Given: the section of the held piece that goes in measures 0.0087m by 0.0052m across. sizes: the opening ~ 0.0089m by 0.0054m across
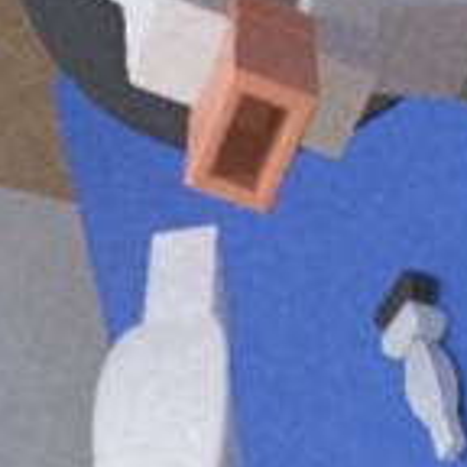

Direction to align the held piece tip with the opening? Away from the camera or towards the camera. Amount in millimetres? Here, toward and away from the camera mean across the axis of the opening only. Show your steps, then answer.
Leading end at (191, 275), opening at (251, 145)
Gap along the axis ≈ 28.2 mm
Pushed straight in, it lands at (200, 140)
Its miss has a component of 5.5 px towards the camera
Scale that way ≈ 9.94 px/mm
Offset = 5.5 / 9.94 = 0.6 mm
Final answer: away, 0.6 mm

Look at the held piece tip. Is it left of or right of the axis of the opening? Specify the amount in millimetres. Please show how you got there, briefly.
Leading end at (191, 275), opening at (251, 145)
Gap along the axis ≈ 28.2 mm
Pushed straight in, it lands at (200, 140)
Its miss has a component of 50.3 px left
Scale that way ≈ 10.17 px/mm
Offset = 50.3 / 10.17 = 4.9 mm
Final answer: left, 4.9 mm

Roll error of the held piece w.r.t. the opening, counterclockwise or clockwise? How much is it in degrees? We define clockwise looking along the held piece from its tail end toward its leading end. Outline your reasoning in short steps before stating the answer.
Across its leading end, its midline runs from (163, 279) to (220, 270)
Matched to the opening, that would run from (164, 265) to (218, 284)
So it's rolled about 30° counterclockwise
Final answer: counterclockwise, 30°

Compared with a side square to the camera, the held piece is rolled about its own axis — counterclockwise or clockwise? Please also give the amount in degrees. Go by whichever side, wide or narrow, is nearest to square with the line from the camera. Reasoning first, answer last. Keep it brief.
Across its leading end, its midline runs from (163, 279) to (220, 270)
Square to the camera, that would run from (163, 273) to (220, 276)
So it's rolled about 12° counterclockwise
Final answer: counterclockwise, 12°

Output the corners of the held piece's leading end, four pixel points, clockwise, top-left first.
(155, 234), (214, 225), (227, 314), (170, 322)

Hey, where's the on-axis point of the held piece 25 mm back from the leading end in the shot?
(181, 434)

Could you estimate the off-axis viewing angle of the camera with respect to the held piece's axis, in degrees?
27°

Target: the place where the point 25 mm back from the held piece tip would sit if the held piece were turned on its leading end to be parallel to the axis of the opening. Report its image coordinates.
(181, 434)

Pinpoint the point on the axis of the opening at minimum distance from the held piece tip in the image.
(249, 281)
